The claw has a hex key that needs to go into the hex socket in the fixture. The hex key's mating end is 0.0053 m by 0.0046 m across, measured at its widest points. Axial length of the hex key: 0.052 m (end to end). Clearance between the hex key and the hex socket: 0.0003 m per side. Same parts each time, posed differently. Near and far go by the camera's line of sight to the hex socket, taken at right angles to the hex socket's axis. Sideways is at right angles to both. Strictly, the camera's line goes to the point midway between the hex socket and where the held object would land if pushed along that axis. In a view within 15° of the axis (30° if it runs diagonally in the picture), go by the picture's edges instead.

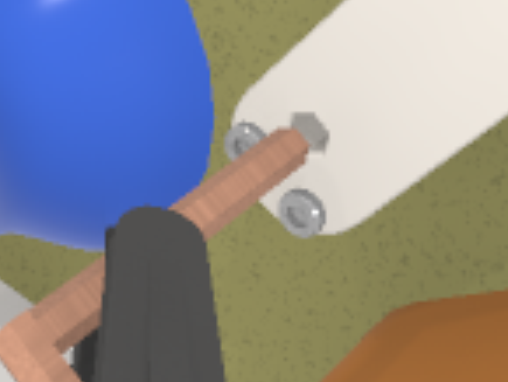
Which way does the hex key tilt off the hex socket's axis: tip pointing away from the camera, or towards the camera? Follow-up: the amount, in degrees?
0°

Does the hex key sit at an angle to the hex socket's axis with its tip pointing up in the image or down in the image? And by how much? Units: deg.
0°

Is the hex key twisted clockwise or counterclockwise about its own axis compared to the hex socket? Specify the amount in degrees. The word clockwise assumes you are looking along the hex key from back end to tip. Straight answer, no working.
0°
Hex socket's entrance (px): [307, 134]

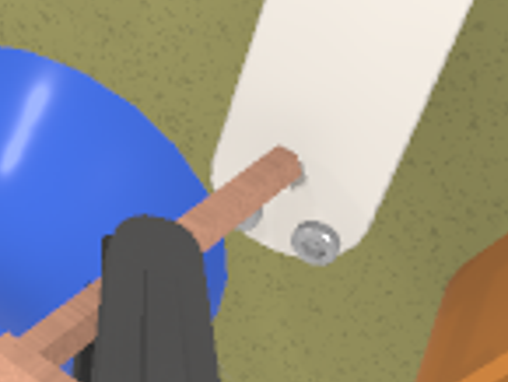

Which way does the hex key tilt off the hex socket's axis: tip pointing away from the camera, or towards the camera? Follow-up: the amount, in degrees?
4° away

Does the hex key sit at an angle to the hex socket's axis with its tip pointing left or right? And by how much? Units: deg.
17° right

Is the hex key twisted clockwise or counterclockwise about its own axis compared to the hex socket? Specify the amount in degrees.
6° counterclockwise
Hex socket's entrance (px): [283, 173]

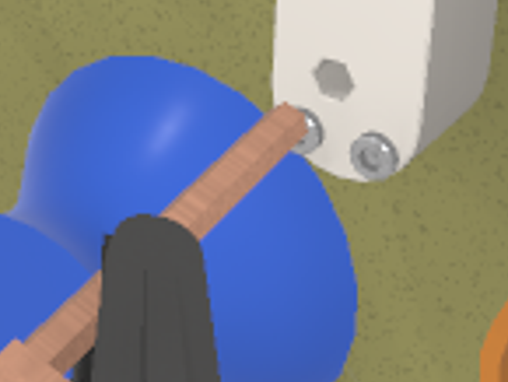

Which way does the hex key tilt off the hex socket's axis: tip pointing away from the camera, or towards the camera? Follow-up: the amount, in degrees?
6° towards

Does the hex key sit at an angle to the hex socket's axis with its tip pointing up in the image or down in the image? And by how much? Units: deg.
6° up

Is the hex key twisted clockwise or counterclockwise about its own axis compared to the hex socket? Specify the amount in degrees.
19° clockwise
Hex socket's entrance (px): [332, 80]

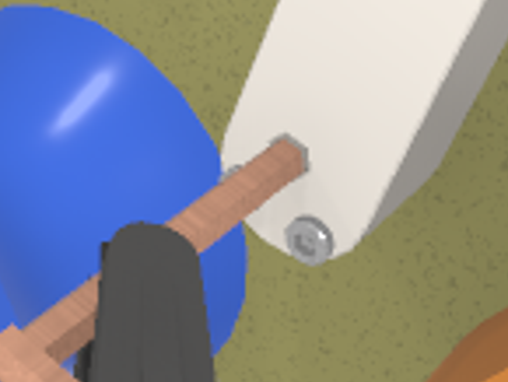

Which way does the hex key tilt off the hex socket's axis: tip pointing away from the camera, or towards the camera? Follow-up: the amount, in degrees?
0°

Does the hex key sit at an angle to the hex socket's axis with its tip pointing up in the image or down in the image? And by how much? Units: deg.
0°

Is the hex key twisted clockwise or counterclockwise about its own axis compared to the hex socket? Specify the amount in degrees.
0°
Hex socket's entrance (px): [288, 157]

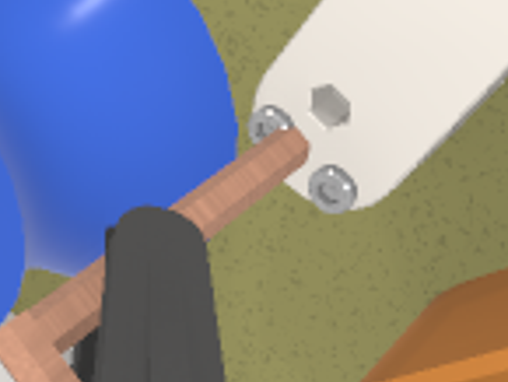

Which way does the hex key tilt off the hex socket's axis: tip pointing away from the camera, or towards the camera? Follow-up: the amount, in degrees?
2° towards

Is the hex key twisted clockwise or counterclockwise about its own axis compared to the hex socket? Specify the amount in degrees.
7° clockwise
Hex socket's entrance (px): [328, 107]
